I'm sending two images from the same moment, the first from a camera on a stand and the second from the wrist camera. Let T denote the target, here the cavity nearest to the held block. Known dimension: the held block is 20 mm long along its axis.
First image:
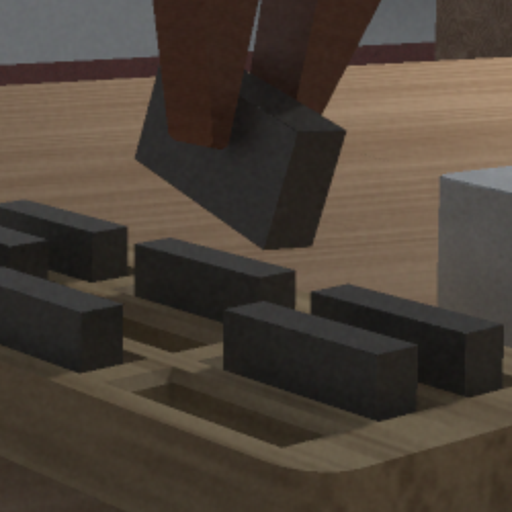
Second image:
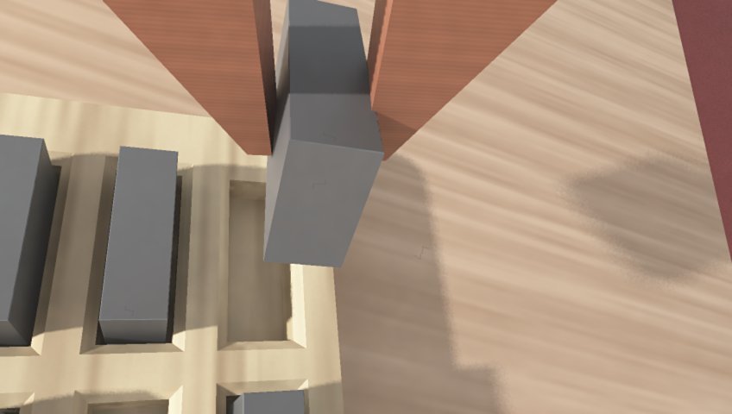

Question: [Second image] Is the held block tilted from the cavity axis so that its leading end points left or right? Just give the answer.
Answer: right
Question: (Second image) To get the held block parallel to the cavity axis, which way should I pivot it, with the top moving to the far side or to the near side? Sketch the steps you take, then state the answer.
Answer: If it were straight, the held block would be seen about 33° from end-on
It's seen about 48° from end-on
Its top leans 48 - 33 = 15° to the far side, so its leading end points to the near side
So: near side
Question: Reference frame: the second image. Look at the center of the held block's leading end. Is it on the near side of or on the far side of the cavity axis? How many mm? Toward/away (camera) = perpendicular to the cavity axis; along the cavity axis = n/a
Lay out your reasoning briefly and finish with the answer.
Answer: The second image: leading end at (300, 178), cavity at (261, 252)
The first image: leading end at (219, 201), cavity at (223, 404)
Let g be the gap along the axis, d the offset away from the second image's camera, and s the offset to the right in the second image
s ≈ 0.5 mm
In the second image it looks 12.3 mm out along the axis: 0.4 g + 0.91 d - 0.01 s = 12.3
In the first image it looks 32.2 mm out along the axis: 0.95 g - 0.28 d - 0.12 s = 32.2
Solving: g = 33.6 mm, d = -1.2 mm
So: 1.2 mm to the near side
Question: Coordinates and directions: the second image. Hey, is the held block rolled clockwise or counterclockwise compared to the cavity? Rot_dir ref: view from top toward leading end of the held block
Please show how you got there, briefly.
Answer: Across its leading end, its midline runs from (266, 174) to (333, 182)
Matched to the cavity, that would run from (266, 176) to (333, 180)
So it's rolled about 5° clockwise
So: clockwise
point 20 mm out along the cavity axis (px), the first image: (225, 284)
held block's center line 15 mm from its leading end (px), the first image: (243, 117)
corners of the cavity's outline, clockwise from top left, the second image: (230, 175), (289, 180), (295, 338), (228, 339)
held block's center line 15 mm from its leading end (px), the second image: (320, 96)
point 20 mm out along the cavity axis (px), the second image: (282, 209)
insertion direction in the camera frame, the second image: [-0.34, 0.44, 0.83]
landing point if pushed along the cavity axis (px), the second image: (261, 259)
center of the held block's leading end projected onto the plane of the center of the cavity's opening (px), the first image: (217, 402)
